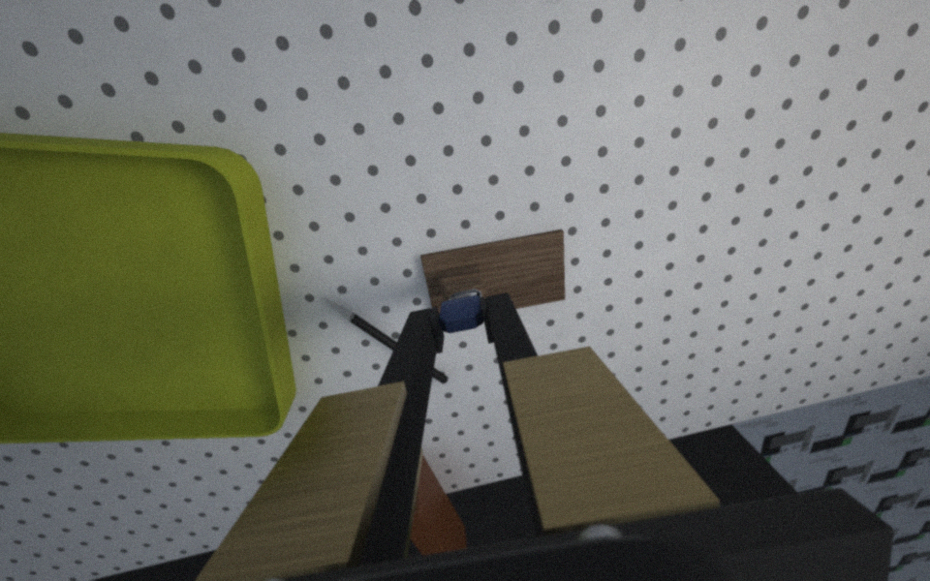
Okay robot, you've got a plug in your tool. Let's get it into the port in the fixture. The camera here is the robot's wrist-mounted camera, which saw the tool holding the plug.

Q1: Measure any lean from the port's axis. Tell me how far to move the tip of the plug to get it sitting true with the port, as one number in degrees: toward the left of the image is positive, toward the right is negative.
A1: 3°
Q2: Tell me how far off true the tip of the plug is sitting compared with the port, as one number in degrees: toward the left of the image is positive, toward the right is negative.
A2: -3°
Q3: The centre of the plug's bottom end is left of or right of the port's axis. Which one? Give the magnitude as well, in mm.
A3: Left, 2.5 mm
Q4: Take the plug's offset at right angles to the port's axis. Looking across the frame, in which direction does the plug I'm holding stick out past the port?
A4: To the left.
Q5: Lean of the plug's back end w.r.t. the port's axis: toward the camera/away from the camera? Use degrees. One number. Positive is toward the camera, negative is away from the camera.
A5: 13
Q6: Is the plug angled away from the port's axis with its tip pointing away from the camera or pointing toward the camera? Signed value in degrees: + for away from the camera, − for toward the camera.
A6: 13
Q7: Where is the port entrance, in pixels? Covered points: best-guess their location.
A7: (465, 296)
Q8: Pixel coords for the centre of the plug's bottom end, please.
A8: (461, 299)
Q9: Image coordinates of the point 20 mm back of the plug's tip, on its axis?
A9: (461, 312)
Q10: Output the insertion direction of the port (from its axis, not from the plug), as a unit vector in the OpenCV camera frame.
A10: [-0.10, -0.46, 0.88]
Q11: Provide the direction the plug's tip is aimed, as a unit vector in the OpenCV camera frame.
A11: [0.00, -0.26, 0.97]
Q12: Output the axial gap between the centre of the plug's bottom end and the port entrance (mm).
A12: 3.0 mm
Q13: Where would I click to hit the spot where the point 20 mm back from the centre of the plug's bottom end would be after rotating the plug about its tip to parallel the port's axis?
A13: (465, 321)
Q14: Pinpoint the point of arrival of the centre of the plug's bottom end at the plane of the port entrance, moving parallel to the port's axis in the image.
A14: (460, 297)
